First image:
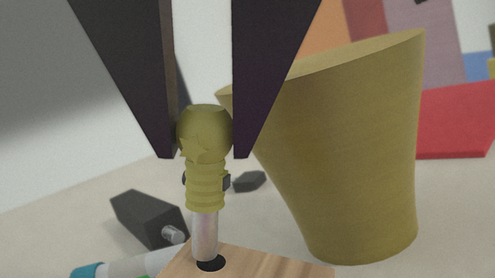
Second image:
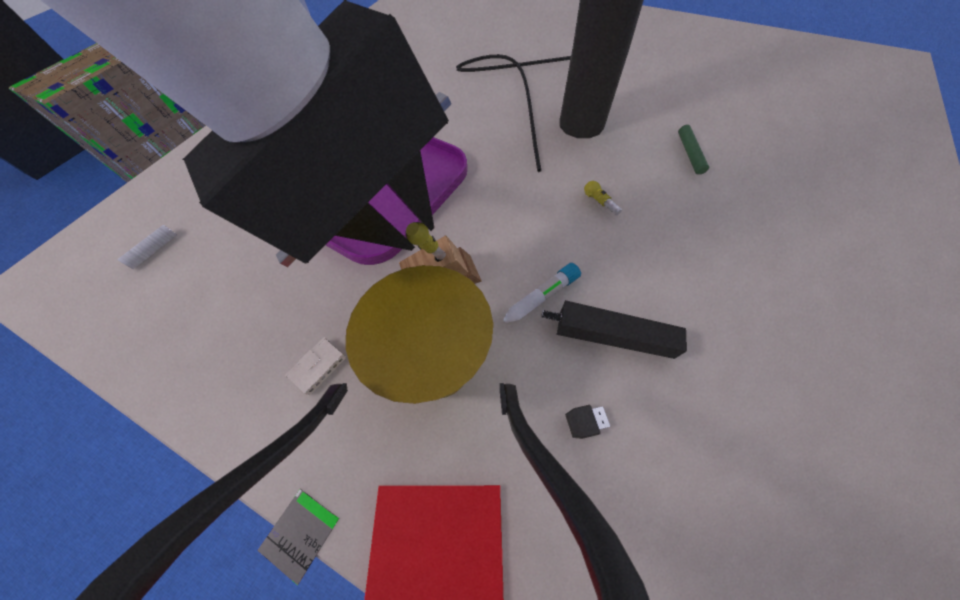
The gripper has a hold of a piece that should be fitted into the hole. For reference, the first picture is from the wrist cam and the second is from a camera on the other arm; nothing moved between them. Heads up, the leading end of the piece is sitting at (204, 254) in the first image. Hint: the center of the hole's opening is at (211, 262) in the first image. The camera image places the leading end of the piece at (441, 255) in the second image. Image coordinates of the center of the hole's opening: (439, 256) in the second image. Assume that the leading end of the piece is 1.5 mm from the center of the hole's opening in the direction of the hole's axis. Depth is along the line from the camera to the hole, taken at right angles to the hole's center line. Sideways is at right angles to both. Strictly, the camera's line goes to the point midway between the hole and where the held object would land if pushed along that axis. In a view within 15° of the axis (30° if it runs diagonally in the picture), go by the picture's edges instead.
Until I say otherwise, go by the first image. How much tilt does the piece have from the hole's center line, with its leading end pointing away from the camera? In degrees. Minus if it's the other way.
-2
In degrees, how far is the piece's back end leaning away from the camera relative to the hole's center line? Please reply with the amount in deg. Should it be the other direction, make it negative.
+2
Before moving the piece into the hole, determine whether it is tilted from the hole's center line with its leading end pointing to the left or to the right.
Left
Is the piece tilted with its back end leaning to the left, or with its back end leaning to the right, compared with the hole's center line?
Right
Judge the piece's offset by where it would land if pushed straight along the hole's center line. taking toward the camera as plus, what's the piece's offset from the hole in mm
-2.1 mm
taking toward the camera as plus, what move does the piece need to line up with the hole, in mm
+2.1 mm
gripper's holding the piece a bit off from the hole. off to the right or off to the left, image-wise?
to the left
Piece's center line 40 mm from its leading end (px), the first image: (205, 129)
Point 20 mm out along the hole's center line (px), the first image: (209, 204)
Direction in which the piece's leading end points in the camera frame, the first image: [-0.04, 0.95, 0.30]
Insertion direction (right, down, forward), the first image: [-0.02, 0.94, 0.34]
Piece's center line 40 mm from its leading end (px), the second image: (416, 233)
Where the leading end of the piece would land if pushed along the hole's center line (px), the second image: (442, 256)
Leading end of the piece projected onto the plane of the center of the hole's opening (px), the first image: (204, 258)
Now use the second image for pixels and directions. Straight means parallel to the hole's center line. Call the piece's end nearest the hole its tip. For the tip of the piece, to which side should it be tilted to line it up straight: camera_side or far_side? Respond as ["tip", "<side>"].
["tip", "camera_side"]
